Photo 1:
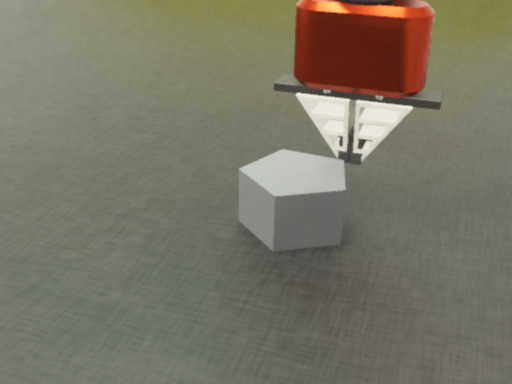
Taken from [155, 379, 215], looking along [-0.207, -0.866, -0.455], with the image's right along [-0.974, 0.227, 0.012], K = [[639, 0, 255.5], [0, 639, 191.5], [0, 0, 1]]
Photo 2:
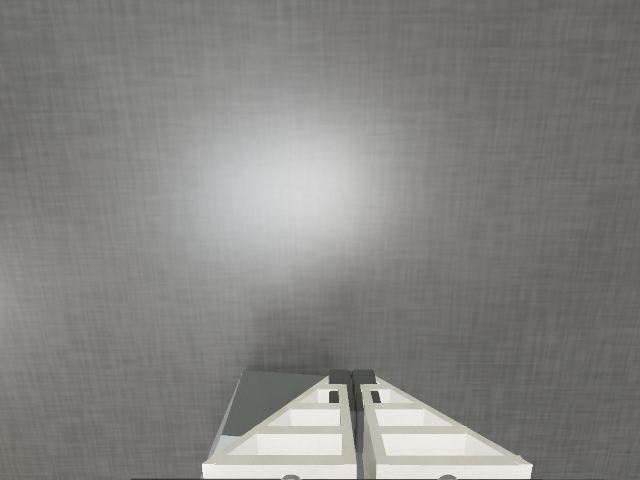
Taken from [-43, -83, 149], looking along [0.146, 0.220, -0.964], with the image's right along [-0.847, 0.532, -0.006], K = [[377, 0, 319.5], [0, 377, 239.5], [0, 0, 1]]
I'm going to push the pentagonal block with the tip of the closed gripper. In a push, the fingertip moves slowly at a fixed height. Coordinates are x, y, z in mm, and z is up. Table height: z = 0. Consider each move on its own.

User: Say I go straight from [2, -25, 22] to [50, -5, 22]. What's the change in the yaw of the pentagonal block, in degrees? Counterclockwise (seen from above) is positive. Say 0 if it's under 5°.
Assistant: 18

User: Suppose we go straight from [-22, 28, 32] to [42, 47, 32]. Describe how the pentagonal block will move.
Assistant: It slides, and turns clockwise by about 35° (seen from above).

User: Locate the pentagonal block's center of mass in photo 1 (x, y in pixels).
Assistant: [295, 198]

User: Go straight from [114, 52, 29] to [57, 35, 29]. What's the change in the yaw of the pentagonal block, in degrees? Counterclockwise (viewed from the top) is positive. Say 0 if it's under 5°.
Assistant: 20

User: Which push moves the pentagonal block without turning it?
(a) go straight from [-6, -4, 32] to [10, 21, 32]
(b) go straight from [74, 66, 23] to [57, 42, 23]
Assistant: (b)
